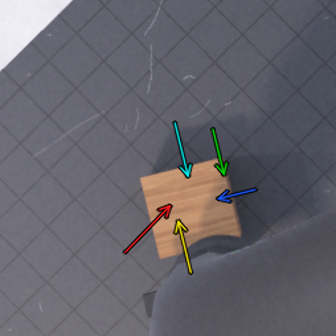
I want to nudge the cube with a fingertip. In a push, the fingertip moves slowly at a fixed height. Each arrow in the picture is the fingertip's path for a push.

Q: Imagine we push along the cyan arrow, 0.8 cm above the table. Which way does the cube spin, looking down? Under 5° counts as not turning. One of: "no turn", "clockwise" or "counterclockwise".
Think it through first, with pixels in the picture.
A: The push goes from (174, 122) to (188, 175).
In the picture, it goes mostly down.
The center of mass is at (193, 205).
The push's line passes through the center of mass.
Pushing down, through the center of mass, slides it with almost no turn.
Answer: no turn
